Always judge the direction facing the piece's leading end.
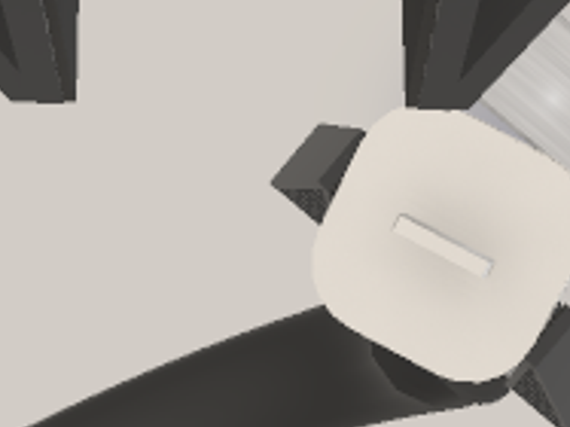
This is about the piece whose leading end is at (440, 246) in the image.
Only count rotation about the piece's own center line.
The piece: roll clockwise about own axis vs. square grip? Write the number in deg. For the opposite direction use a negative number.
-12.5
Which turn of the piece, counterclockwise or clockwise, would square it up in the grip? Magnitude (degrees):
12.5 degrees clockwise
